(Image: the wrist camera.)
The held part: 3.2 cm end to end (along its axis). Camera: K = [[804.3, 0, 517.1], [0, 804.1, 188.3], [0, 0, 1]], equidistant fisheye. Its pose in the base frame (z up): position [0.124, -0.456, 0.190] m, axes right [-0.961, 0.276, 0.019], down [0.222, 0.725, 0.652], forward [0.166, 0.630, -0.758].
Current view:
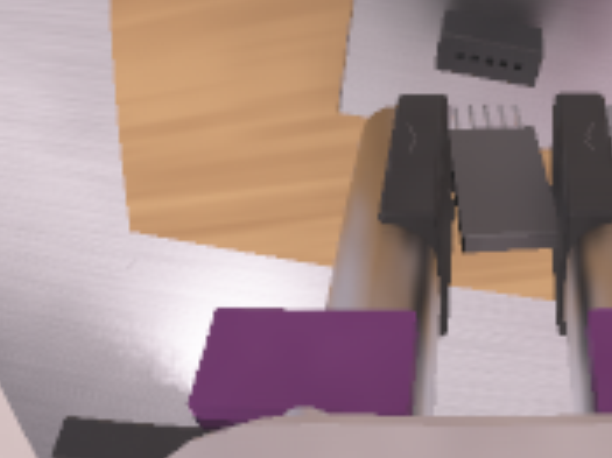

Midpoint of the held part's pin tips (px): [484, 107]
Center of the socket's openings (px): [489, 61]
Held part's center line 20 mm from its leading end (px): [500, 187]
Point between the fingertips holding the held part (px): [501, 156]
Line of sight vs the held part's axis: 37 deg
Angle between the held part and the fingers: 8 deg
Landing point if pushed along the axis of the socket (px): [485, 82]
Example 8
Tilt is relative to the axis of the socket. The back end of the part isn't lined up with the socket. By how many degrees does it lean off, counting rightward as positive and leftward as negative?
+7°
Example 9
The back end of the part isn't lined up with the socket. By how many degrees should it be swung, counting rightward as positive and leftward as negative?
-7°
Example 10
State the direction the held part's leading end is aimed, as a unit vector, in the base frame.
[0.11, -0.07, -0.99]
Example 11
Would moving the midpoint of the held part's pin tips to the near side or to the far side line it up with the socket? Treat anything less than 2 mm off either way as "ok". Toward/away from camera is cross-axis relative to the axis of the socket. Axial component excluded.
Near side
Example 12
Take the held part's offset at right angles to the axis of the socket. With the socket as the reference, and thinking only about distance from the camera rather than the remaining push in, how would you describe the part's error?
Further from the camera than the target
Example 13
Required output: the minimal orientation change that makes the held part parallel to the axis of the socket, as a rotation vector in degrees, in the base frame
[4, 7, 0]
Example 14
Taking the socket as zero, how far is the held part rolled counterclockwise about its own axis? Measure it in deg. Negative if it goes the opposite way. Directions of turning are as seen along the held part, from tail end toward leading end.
+9
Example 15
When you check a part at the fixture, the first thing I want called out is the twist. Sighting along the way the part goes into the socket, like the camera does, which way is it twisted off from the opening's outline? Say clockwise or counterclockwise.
counterclockwise
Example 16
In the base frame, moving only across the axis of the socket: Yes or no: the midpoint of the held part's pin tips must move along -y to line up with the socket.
Yes
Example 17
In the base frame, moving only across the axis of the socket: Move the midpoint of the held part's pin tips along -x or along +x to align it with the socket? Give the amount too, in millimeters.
1.9 mm -x
